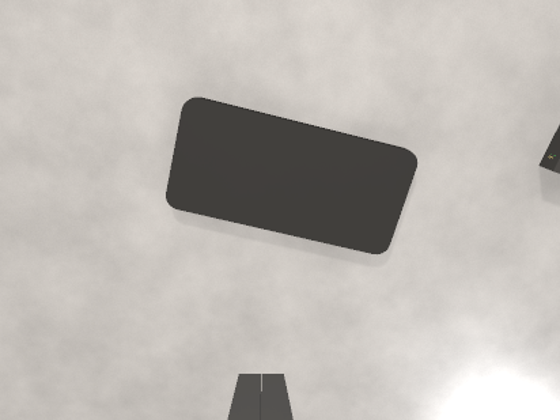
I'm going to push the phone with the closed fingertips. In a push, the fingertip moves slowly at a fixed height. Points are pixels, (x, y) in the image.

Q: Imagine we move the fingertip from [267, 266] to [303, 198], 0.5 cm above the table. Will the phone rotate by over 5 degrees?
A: Yes
